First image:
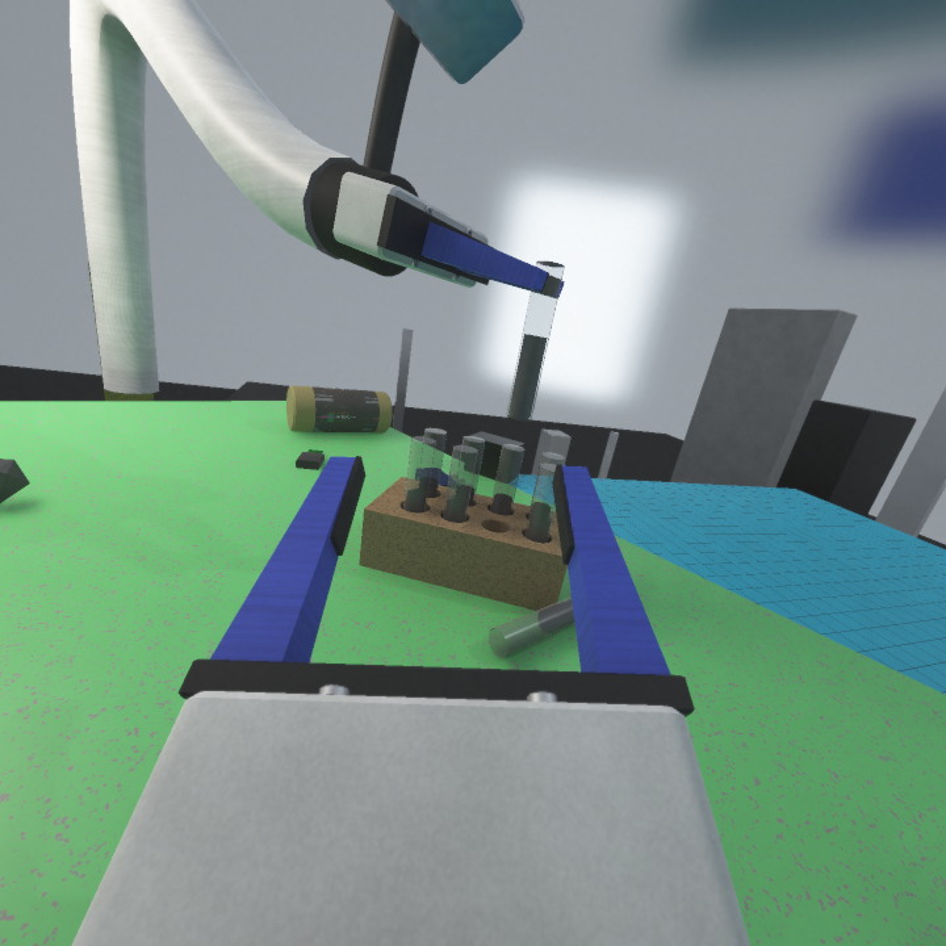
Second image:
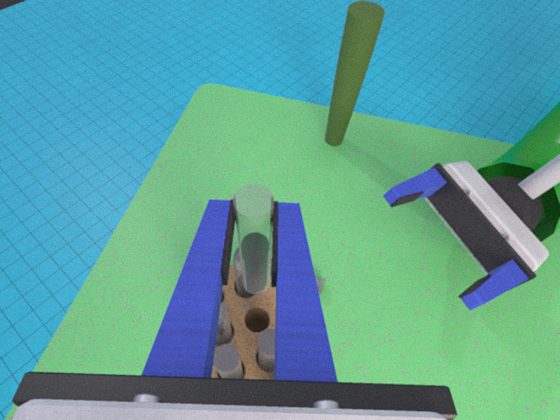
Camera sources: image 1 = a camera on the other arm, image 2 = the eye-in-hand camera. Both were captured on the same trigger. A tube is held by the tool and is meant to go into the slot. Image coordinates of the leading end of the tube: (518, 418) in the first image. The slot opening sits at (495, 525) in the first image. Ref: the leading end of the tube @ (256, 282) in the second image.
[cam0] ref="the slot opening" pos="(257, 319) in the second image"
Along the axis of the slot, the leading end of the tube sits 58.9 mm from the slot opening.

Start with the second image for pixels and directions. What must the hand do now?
It's lined up and straight, so push it straight in.
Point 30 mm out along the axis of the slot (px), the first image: (505, 472)
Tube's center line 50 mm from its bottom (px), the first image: (541, 309)
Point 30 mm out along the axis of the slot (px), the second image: (257, 303)
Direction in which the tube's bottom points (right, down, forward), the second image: [-0.02, 0.54, 0.84]
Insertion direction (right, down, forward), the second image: [-0.04, 0.54, 0.84]
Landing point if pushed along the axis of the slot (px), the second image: (256, 318)
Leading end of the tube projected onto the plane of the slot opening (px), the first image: (496, 525)

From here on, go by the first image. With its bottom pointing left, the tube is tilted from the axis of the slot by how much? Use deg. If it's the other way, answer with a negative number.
0
